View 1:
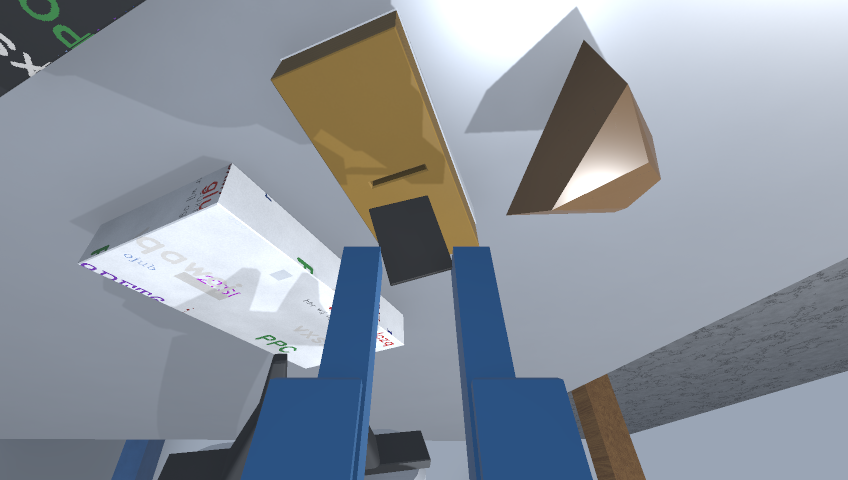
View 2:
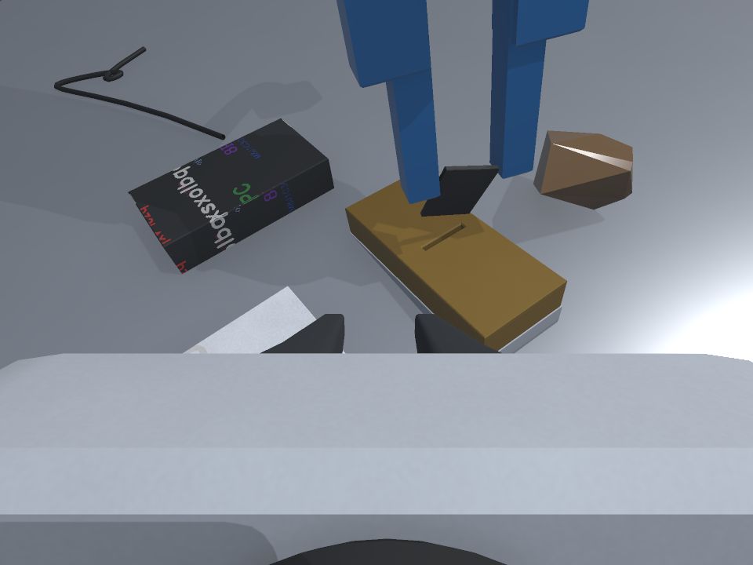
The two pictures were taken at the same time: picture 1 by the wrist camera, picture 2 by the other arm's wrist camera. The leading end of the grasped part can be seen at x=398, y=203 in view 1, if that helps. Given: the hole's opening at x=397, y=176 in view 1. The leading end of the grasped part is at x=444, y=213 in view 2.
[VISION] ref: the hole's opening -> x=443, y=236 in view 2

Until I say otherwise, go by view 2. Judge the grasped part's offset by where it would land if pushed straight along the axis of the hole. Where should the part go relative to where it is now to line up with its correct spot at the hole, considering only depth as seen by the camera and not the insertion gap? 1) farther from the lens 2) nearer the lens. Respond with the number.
1

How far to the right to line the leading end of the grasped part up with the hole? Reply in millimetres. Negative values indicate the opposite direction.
-1.0

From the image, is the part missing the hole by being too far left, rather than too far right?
No

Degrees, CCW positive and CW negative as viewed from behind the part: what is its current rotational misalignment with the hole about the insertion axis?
-20.8°

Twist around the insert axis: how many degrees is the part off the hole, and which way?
20.8°, clockwise

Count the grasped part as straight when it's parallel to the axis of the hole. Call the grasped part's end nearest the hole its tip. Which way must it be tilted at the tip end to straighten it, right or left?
right

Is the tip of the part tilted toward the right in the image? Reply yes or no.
no

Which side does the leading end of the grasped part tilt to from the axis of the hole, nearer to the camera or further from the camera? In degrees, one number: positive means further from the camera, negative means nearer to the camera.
13.8

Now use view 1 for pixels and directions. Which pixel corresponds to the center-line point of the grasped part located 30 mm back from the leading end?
x=421, y=271

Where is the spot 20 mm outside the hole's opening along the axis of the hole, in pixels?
x=396, y=207

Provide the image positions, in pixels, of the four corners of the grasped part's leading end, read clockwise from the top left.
x=368, y=208, x=427, y=194, x=427, y=197, x=369, y=211

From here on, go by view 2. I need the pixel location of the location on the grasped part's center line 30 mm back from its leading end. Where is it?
x=471, y=170

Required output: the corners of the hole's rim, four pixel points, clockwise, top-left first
x=421, y=247, x=461, y=223, x=464, y=226, x=425, y=250

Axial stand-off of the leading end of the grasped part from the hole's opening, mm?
15.5 mm

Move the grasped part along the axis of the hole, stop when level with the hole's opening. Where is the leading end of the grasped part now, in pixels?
x=445, y=238

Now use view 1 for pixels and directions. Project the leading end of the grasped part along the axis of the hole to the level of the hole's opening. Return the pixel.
x=399, y=179
